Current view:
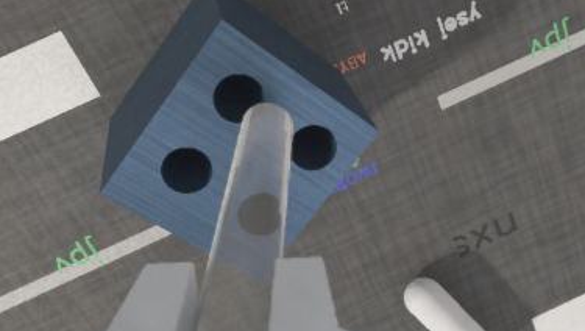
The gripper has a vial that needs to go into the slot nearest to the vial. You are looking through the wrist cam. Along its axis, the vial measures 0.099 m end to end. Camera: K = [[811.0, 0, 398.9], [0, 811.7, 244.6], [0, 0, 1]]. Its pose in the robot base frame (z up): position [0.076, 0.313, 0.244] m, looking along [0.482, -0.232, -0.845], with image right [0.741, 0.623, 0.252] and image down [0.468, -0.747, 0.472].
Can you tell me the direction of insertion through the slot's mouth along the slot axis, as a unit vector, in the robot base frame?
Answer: [0.00, 0.00, -1.00]

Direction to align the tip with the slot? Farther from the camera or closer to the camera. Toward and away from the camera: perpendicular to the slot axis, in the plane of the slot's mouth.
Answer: closer

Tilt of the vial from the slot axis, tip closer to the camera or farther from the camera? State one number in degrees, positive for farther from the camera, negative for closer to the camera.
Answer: 2.2

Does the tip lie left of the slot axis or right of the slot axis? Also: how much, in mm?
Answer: right, 4.6 mm

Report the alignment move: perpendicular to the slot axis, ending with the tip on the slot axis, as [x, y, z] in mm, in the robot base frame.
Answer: [-6.7, -0.5, 0.0]

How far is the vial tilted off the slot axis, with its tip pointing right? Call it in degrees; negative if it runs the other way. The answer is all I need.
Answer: 9.5

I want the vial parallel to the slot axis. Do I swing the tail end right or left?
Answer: right

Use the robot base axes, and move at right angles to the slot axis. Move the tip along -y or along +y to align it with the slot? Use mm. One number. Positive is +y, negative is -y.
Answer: -0.5

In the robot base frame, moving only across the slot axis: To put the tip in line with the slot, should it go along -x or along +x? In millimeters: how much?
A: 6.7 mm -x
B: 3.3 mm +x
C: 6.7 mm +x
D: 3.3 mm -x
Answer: A
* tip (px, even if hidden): x=267, y=125
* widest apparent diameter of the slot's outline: 52 px
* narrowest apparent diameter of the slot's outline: 49 px
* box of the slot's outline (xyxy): [212, 73, 265, 123]
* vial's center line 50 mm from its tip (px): x=251, y=223
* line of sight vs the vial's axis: 20.7°
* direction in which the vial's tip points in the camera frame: [-0.08, -0.48, 0.87]
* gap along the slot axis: 9.1 mm
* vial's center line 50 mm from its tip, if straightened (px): x=299, y=221
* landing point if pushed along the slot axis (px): x=263, y=112
